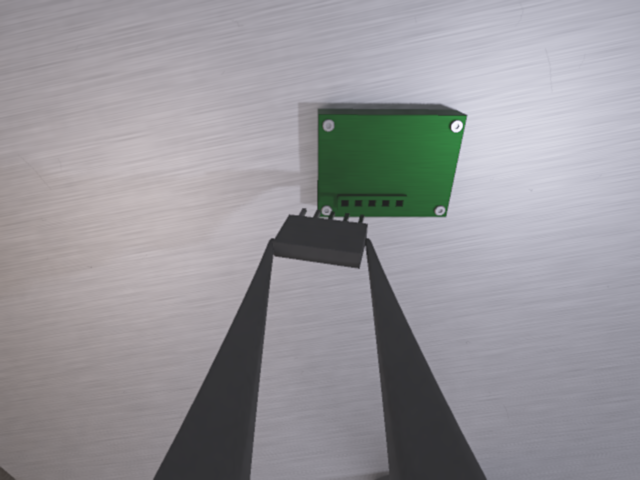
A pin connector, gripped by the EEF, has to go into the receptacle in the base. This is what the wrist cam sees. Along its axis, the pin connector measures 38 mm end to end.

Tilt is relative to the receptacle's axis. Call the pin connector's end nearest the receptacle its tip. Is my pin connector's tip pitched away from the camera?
No.
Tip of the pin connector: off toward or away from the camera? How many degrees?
Toward, 2°
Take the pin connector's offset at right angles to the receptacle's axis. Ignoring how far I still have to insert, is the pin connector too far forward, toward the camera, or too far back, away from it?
It's too far forward.
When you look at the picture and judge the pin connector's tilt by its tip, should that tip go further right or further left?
The tip should go further left.
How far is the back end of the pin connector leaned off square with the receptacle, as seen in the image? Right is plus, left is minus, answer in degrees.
-16°
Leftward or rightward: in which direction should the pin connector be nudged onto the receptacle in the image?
Rightward
